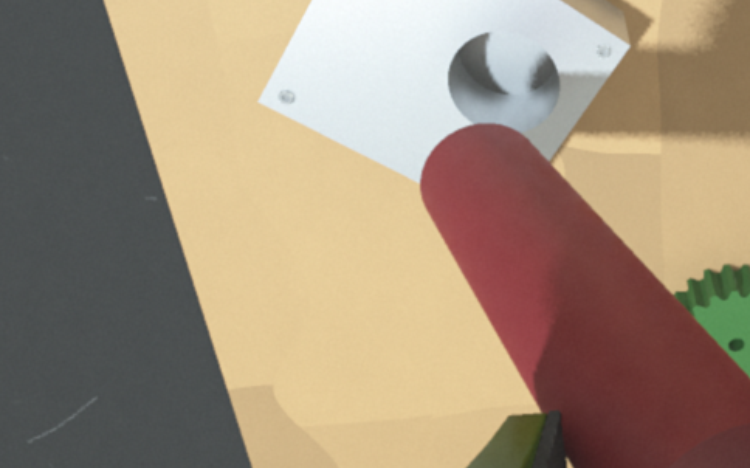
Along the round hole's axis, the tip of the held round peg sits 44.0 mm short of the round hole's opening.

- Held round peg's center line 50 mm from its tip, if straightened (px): (466, 300)
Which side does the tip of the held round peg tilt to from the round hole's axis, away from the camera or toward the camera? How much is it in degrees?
Away, 8 deg
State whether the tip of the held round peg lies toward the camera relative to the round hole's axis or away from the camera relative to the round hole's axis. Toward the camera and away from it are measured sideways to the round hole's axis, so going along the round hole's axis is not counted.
Away
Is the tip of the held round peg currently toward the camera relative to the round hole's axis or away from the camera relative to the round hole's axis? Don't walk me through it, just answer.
Away
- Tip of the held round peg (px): (483, 181)
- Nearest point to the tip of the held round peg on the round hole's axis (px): (495, 153)
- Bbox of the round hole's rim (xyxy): [447, 31, 559, 133]
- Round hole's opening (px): (504, 84)
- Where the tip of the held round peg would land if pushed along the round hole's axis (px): (493, 109)
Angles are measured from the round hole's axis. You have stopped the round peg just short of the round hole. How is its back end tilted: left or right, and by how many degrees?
Right, 18°
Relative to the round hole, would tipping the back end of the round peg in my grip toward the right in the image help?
No
